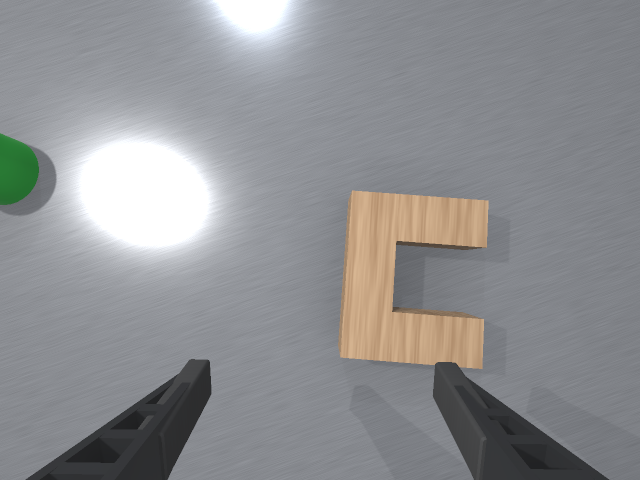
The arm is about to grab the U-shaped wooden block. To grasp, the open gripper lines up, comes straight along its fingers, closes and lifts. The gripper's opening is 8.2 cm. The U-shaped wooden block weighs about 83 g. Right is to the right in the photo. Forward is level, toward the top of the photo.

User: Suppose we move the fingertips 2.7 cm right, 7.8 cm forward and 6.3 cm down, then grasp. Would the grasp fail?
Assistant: Yes

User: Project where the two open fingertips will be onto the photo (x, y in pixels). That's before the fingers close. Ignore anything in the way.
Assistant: (298, 201) and (441, 202)

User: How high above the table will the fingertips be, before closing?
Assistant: 2.1 cm
